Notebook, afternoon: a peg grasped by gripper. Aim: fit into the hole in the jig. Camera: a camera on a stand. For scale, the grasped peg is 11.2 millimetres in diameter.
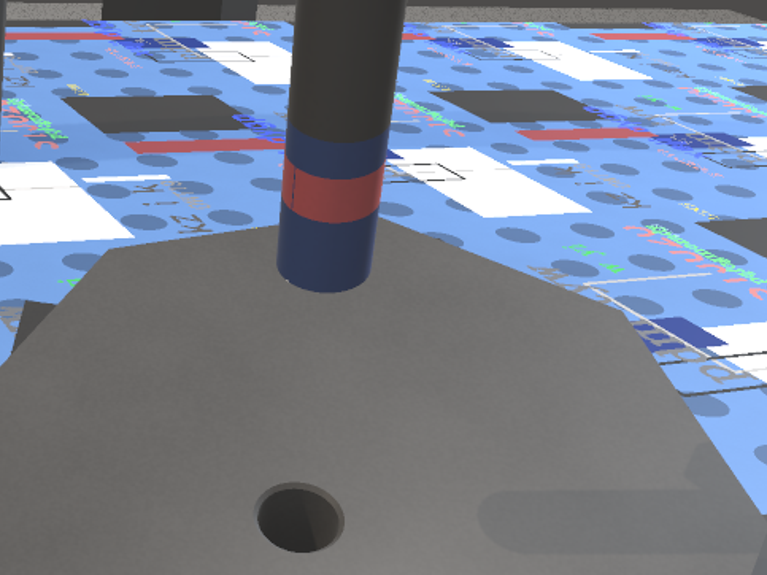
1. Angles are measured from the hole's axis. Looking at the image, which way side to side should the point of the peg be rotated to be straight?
Left
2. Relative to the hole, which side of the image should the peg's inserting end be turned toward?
Left
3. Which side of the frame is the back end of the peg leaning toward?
Left
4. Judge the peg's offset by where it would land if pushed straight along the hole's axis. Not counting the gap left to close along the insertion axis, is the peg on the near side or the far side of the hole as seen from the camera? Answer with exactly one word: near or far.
far
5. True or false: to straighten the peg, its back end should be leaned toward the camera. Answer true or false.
true
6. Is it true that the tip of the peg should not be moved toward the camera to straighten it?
Yes
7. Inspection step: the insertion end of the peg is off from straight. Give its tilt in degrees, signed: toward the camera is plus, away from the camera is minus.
4°
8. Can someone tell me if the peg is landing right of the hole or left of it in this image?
It's landing left of it.
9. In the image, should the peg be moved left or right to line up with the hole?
Right
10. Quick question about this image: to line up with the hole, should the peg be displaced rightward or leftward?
It should be displaced rightward.
